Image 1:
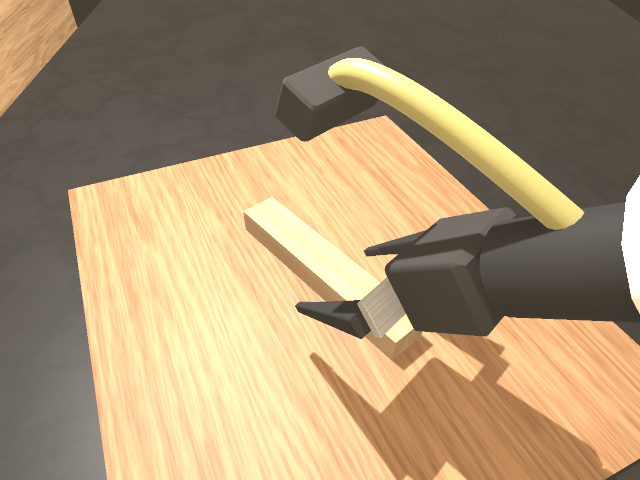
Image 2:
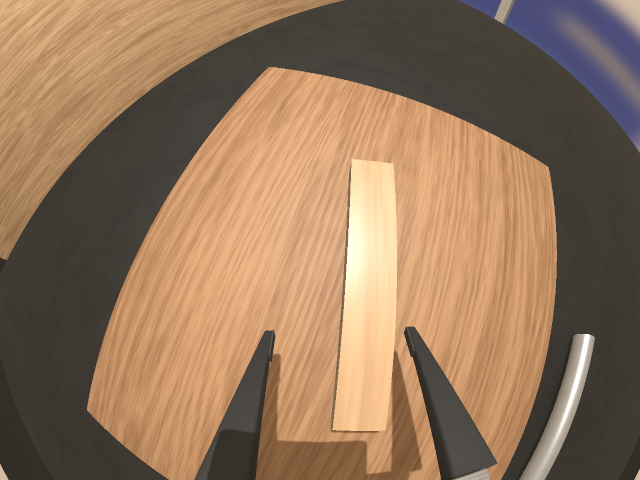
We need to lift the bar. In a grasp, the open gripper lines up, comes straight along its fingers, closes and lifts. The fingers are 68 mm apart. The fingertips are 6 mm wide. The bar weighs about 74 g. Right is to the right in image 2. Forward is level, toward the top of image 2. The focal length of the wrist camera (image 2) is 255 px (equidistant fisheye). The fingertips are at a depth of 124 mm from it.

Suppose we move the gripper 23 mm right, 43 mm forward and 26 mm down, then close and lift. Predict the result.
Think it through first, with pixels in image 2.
Open fingertips: (320, 265) and (420, 262)
Their height above the table: 12 mm
Way in: clear.
The fingers overlap it by 19 mm from their tips.
Width at the pads: 32 mm
Once gripped, the pads press on it about 5° from head-on.
Weight: about 74 g
Center of mass: (368, 287)
The pads can hold that.
Answer: It's held firmly, and lifts cleanly.

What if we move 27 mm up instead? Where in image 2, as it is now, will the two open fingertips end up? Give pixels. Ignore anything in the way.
(263, 334) and (424, 328)

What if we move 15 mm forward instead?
(275, 304) and (403, 301)

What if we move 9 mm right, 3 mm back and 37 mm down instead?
(297, 336) and (399, 332)

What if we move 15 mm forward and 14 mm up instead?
(270, 301) and (412, 298)

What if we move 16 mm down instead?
(279, 332) and (396, 329)

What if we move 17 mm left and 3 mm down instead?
(245, 331) and (373, 331)

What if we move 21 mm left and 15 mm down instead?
(244, 330) and (361, 331)
